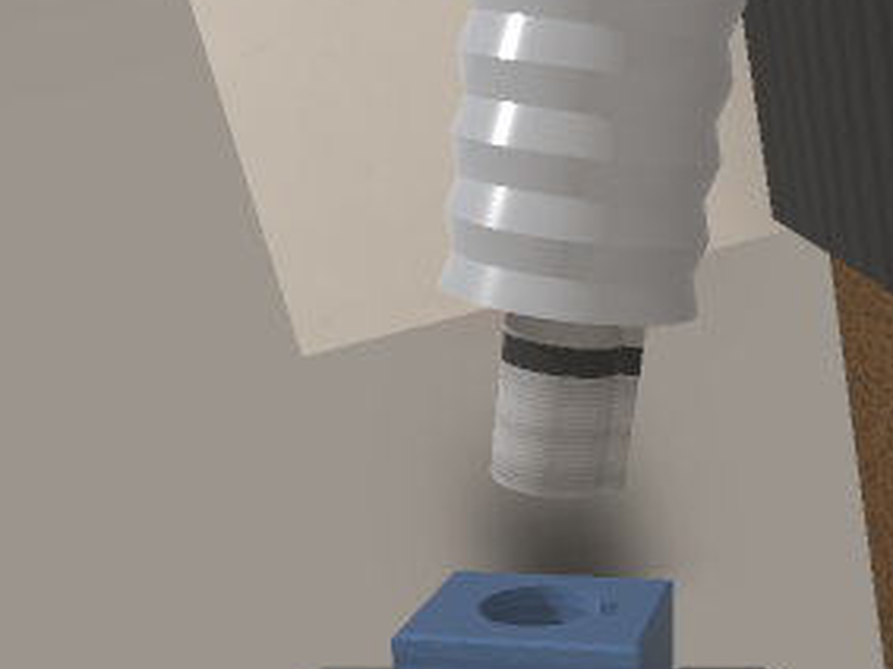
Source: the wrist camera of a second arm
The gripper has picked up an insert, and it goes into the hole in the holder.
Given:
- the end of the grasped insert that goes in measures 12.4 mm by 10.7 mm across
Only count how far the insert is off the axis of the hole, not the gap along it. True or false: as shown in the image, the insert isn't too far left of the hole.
True

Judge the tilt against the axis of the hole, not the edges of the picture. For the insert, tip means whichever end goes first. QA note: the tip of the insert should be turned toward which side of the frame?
Right

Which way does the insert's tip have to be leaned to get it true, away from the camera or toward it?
Toward

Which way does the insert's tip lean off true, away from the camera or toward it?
Away

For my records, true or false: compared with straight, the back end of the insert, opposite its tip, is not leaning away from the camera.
True

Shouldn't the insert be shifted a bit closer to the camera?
Yes

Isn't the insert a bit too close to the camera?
No

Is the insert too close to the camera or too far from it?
Too far
